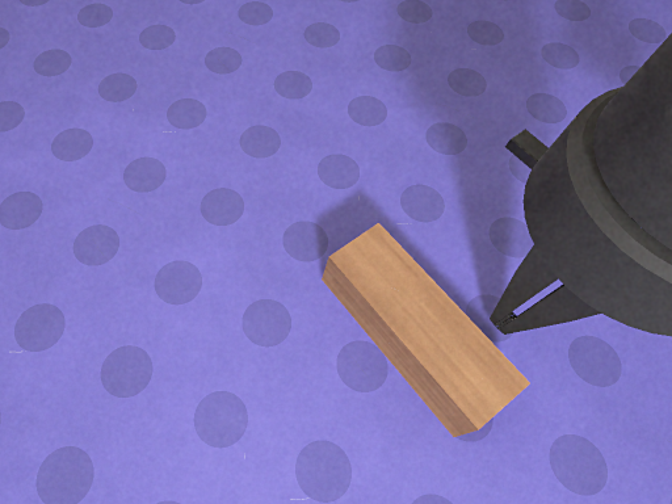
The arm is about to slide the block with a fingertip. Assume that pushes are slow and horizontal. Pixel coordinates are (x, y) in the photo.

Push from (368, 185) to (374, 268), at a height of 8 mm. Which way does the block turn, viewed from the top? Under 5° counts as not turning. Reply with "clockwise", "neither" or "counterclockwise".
counterclockwise
